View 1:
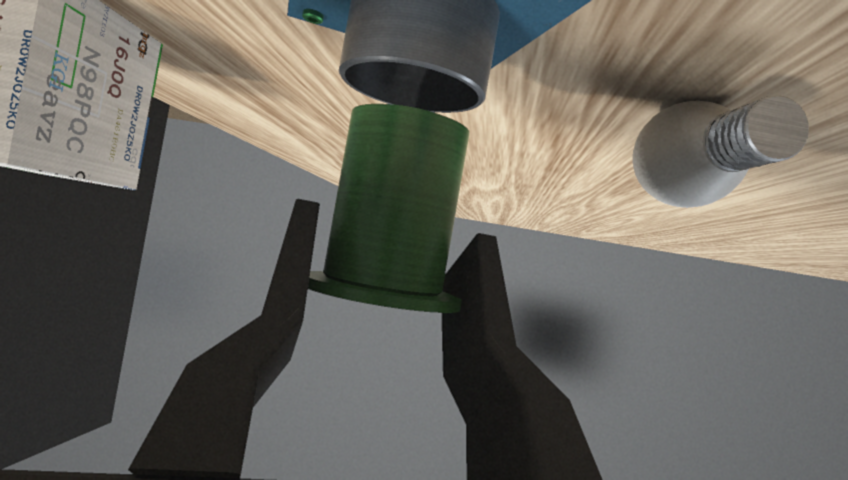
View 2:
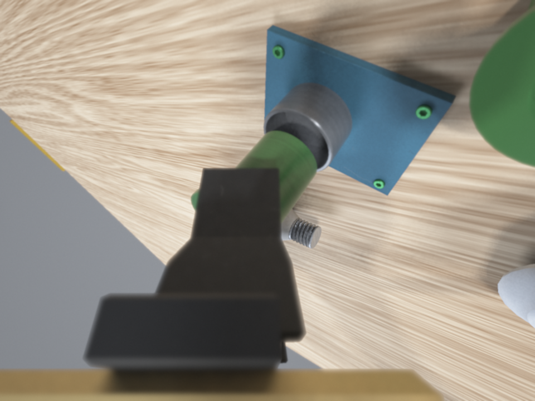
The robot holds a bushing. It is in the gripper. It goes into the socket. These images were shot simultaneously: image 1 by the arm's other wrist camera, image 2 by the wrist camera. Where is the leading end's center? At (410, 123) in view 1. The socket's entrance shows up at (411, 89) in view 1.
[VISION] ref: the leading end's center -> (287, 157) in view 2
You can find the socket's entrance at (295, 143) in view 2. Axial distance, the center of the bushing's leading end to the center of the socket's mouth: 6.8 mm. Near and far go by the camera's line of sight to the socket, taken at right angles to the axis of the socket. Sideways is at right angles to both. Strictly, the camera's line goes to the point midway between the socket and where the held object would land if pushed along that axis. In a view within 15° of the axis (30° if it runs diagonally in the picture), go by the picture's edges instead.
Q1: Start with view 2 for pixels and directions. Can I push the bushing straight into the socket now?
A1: Yes. It's lined up and straight, so push it straight in.

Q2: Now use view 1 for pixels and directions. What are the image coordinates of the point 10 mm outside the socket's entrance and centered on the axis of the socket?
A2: (403, 139)

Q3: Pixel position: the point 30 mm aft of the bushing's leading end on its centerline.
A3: (383, 276)

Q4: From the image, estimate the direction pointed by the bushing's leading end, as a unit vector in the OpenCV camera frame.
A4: [0.17, -0.98, 0.02]

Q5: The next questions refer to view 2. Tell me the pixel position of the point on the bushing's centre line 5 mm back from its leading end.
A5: (280, 167)

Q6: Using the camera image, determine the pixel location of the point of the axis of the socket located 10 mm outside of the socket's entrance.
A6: (281, 161)

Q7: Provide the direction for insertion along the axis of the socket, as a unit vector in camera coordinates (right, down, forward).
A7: [0.54, -0.71, 0.45]

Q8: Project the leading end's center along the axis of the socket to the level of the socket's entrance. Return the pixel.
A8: (297, 145)

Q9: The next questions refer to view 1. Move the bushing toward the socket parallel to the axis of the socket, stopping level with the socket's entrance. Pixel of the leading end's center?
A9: (416, 89)

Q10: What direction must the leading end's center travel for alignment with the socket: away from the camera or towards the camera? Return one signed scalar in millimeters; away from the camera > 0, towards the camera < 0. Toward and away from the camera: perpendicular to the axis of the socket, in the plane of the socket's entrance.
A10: 0.6

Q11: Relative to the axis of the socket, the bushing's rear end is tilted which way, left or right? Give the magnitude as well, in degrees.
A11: 0°
